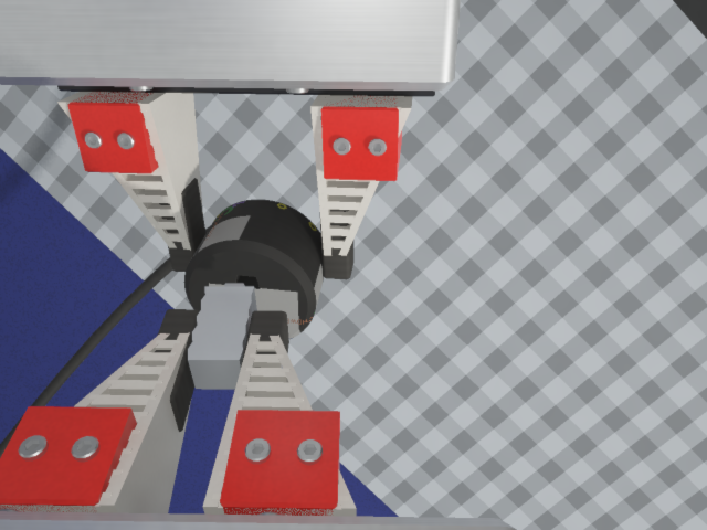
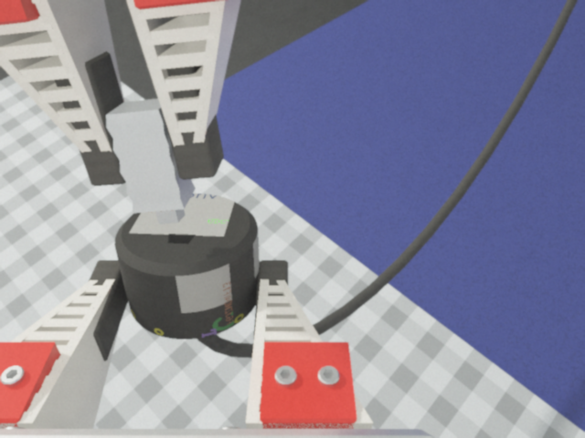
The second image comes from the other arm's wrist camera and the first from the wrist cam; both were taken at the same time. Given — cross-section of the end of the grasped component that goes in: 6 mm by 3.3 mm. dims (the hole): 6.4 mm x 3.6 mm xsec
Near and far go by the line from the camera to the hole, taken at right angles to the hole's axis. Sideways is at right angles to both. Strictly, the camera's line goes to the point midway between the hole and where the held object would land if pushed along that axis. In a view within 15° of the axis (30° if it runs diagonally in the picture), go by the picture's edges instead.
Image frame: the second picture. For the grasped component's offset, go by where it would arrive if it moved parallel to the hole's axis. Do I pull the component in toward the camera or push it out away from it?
Push it out away from the camera, 5 mm.

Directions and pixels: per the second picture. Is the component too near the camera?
Yes

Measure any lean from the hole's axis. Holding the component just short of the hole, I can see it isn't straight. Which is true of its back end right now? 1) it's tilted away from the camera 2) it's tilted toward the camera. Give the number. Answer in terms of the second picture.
1

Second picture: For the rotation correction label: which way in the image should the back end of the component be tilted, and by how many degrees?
Right, 5°

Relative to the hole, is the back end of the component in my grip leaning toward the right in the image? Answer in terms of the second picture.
No

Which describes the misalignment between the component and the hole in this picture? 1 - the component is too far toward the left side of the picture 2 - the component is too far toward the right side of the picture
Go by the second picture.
1

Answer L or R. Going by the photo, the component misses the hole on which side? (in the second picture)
L

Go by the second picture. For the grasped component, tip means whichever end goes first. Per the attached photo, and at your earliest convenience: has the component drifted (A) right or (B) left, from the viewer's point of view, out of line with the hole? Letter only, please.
B
